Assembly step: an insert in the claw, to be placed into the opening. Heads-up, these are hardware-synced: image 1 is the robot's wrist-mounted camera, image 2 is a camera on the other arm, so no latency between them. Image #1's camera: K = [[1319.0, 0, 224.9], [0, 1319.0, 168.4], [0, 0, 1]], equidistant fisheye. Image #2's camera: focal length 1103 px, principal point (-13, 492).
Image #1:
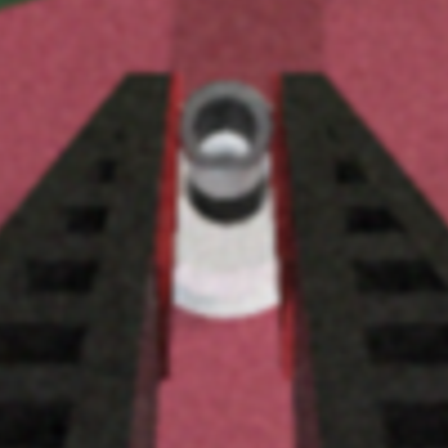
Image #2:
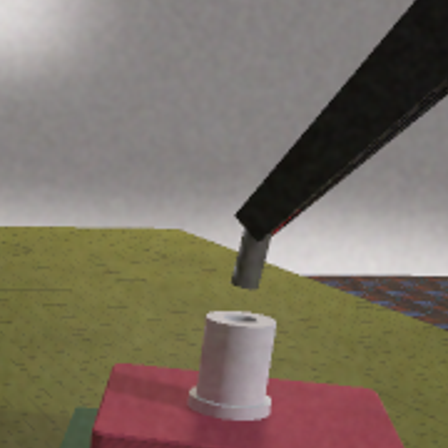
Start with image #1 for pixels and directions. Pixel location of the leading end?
(225, 159)
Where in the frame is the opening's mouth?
(225, 182)
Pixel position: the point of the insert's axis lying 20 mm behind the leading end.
(225, 134)
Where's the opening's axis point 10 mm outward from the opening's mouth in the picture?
(225, 162)
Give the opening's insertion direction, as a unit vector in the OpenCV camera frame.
[0.00, 0.21, 0.98]
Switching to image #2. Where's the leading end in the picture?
(244, 285)
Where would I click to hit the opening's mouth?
(241, 318)
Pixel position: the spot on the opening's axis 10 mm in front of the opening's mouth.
(246, 284)
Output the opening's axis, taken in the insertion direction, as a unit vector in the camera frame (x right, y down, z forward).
[-0.06, 0.93, 0.37]
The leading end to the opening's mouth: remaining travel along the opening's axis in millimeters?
9.5 mm
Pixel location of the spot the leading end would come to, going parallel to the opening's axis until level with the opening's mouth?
(239, 318)
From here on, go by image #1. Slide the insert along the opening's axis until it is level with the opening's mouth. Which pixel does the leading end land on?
(225, 178)
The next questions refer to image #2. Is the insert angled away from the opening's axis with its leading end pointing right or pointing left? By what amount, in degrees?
left, 6 deg
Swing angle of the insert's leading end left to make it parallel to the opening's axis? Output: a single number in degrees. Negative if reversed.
-6
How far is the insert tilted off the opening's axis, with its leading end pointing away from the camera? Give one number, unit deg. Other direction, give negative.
1
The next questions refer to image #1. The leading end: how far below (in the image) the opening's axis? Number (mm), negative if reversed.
-0.5
